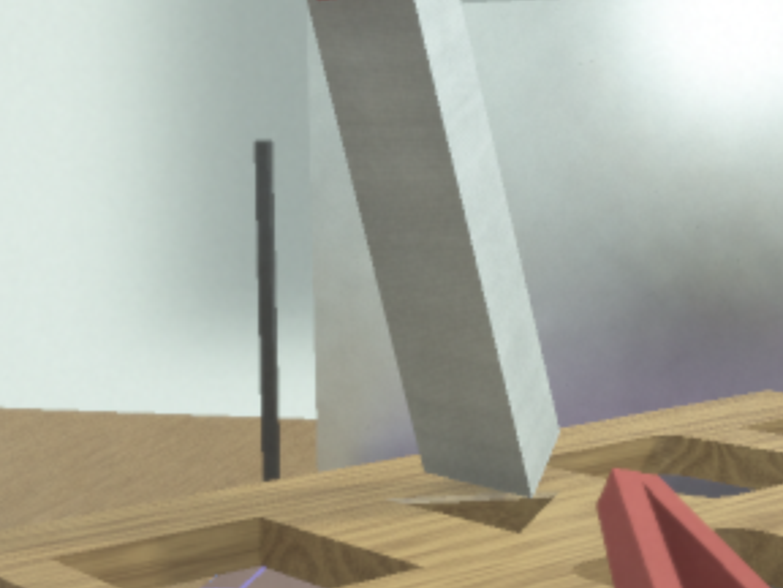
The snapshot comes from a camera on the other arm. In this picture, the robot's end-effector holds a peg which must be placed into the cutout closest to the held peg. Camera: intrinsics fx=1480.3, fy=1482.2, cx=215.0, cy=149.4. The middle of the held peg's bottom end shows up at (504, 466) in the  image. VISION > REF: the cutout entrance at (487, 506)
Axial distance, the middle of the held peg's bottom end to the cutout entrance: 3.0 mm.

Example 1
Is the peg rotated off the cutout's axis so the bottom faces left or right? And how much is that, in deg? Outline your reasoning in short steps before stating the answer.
Bottom at (504, 466)
50 mm back along its center line: (431, 157)
If it were straight, that would be at (496, 142)
The difference has a component of 65.0 px left
At about 6.69 px/mm, that's 65.0 / 6.69 = 9.7 mm
Its top leans asin(9.7 / 50) = 11° that way, so its bottom points right
Answer: 11° right
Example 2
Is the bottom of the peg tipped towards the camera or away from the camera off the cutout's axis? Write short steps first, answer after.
If it were straight, the peg would be seen about 78° from end-on
It's seen about 66° from end-on
Its top leans 78 - 66 = 12° towards the camera, so its bottom points away from the camera
Answer: away
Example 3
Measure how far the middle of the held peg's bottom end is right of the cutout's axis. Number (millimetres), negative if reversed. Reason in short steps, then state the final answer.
Bottom at (504, 466), cutout at (487, 506)
Gap along the axis ≈ 3.0 mm
Pushed straight in, it lands at (505, 486)
Its miss has a component of 17.9 px right
Scale that way ≈ 6.79 px/mm
Offset = 17.9 / 6.79 = 2.6 mm
Answer: +2.6
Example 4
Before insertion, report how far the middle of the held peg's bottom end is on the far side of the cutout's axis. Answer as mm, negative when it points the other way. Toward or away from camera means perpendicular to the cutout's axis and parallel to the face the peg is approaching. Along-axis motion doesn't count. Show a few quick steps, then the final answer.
Bottom at (504, 466), cutout at (487, 506)
Gap along the axis ≈ 3.0 mm
Pushed straight in, it lands at (505, 486)
Its miss has a component of 20.9 px away from the camera
Scale that way ≈ 1.53 px/mm
Offset = 20.9 / 1.53 = 13.7 mm
Answer: +13.7
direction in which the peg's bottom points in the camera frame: [0.25, 0.95, 0.17]
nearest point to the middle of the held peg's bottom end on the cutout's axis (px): (487, 486)
